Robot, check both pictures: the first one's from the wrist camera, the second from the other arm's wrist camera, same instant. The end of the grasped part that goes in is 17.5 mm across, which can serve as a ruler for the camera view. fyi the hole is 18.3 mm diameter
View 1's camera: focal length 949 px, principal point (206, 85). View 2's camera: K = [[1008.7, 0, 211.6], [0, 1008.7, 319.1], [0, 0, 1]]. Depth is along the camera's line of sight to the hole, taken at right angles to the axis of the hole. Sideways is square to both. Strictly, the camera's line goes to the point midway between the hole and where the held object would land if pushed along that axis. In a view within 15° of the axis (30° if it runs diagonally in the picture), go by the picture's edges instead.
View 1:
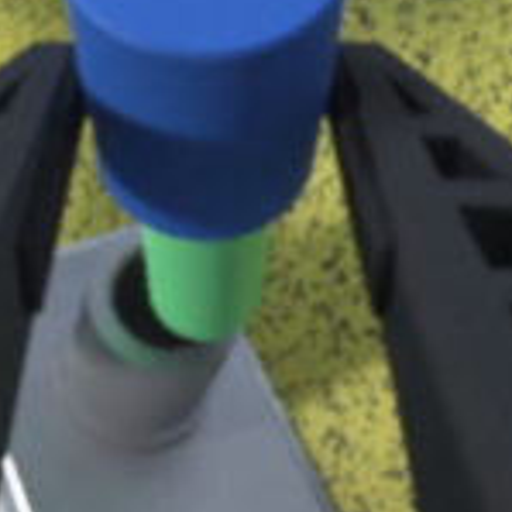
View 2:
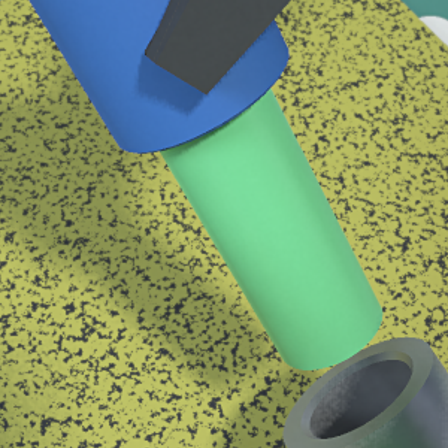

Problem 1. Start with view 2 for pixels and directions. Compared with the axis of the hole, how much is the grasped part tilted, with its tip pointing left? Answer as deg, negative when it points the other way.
+5
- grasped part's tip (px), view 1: (206, 286)
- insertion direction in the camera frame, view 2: [0.57, 0.76, 0.30]
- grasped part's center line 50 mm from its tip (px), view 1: (206, 112)
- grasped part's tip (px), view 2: (330, 330)
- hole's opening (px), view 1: (168, 294)
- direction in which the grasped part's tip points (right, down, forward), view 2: [0.46, 0.73, 0.51]
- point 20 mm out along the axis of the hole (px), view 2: (284, 294)
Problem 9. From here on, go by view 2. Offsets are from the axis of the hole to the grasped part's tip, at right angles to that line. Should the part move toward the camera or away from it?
toward
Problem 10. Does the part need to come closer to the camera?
Yes.
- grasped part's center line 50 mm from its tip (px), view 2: (179, 54)
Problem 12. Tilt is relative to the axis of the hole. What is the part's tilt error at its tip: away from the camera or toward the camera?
The tip is off by 13° away from the camera.
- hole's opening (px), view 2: (355, 393)
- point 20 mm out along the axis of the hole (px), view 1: (194, 234)
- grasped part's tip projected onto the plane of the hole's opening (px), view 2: (361, 375)
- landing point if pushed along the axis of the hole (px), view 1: (193, 312)
